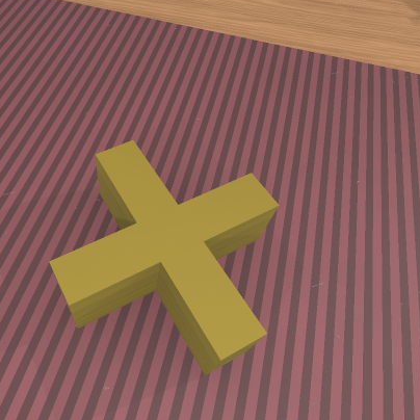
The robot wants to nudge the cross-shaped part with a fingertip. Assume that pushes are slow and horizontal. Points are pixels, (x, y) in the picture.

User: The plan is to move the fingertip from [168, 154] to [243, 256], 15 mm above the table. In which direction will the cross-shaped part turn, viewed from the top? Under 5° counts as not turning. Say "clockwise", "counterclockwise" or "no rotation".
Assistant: clockwise
